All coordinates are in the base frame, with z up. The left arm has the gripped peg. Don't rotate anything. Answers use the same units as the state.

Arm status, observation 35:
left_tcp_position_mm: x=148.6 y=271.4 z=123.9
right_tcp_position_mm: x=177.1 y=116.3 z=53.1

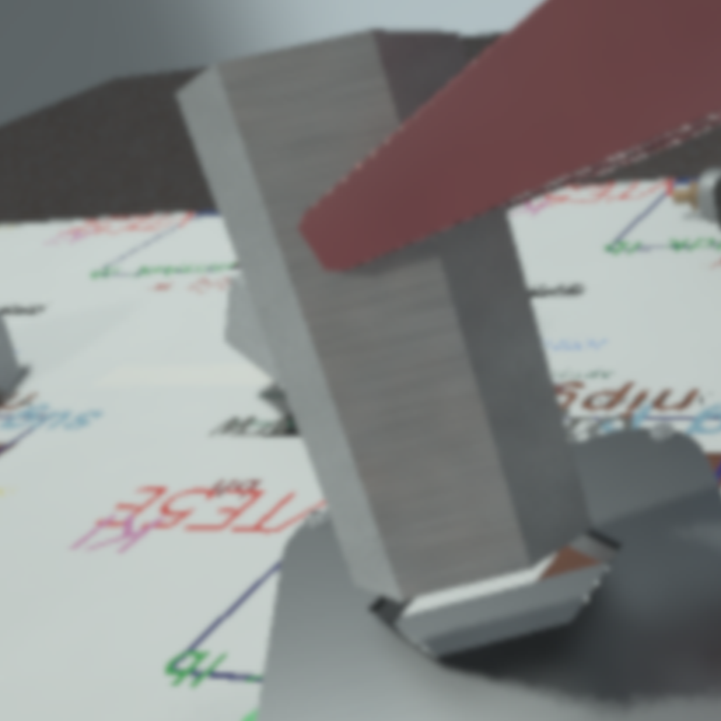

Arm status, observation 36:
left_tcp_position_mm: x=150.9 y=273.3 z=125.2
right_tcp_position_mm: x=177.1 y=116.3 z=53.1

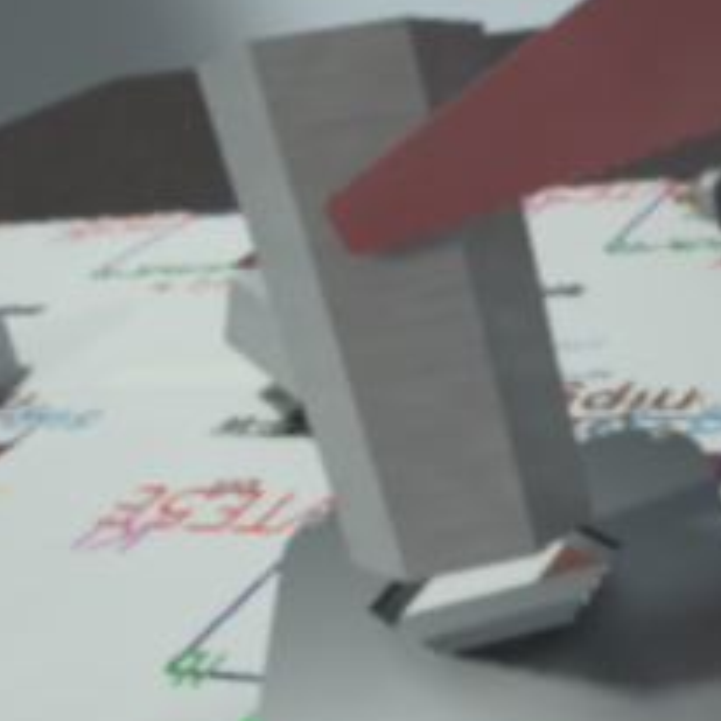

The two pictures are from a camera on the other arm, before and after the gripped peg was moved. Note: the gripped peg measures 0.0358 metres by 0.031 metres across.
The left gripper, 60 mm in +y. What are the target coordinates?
x=150.9 y=333.3 z=125.2
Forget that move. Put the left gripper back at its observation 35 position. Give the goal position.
x=148.6 y=271.4 z=123.9
